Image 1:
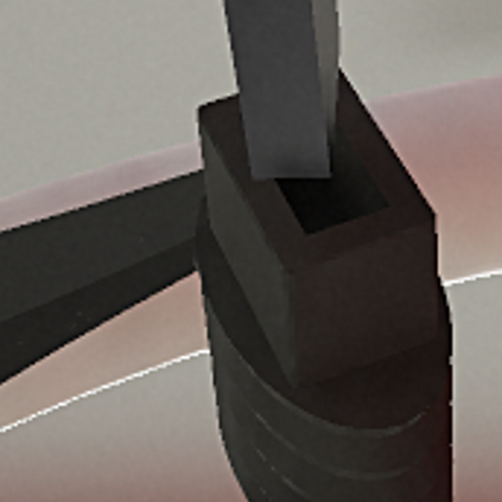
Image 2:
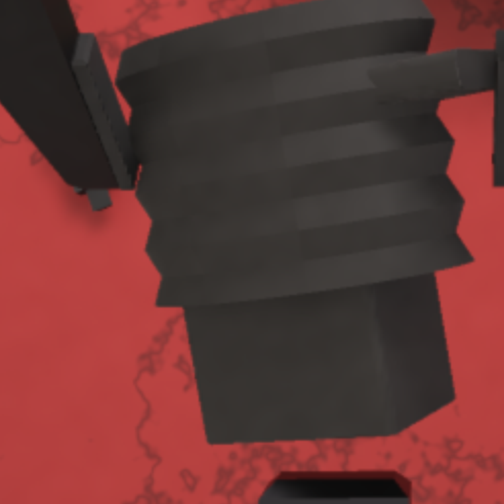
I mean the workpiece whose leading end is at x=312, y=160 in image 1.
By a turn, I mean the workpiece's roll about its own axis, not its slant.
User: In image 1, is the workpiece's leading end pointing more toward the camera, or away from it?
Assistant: toward
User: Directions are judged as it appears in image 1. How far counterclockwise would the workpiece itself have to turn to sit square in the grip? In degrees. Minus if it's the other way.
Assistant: -26
